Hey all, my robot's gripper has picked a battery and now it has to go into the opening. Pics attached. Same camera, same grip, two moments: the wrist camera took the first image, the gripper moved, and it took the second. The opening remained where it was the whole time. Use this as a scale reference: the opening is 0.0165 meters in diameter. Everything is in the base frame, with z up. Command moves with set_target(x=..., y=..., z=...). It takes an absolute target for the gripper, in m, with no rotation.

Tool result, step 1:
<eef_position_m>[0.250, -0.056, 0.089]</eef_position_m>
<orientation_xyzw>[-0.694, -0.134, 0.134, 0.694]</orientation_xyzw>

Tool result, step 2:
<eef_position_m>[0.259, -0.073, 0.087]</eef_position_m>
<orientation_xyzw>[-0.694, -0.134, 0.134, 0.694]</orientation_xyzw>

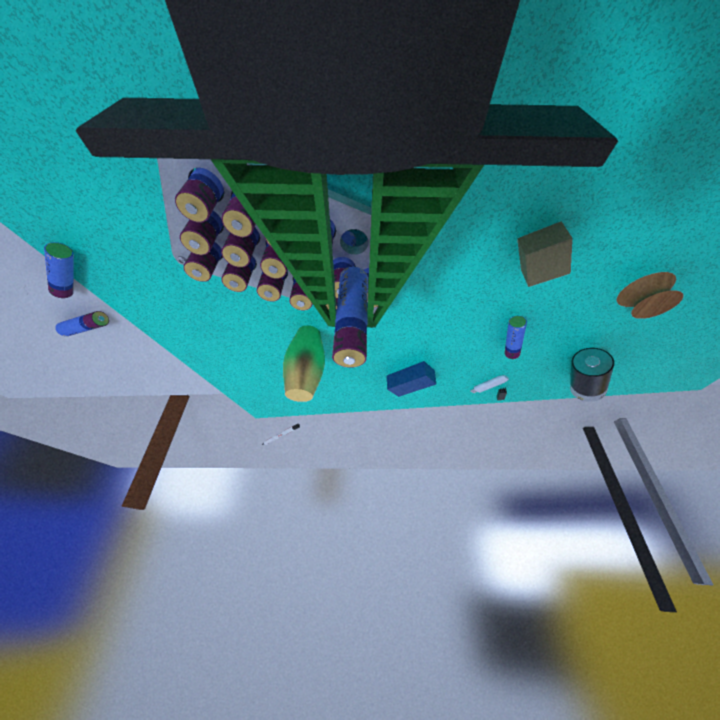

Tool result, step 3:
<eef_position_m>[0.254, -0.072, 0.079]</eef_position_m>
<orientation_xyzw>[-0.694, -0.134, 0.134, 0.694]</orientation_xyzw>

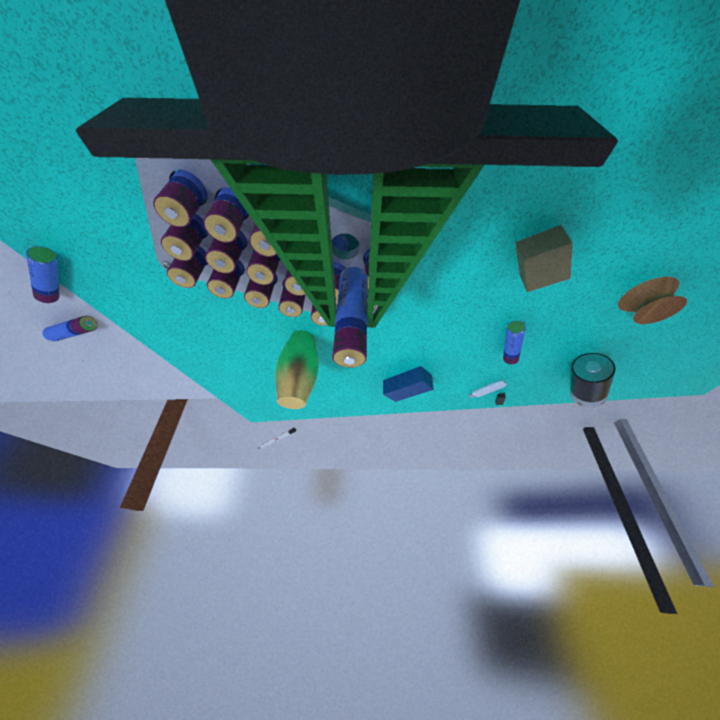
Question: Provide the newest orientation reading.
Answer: [-0.694, -0.134, 0.134, 0.694]

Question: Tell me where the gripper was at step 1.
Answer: [0.250, -0.056, 0.089]

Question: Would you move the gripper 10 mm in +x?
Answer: set_target(x=0.264, y=-0.072, z=0.079)
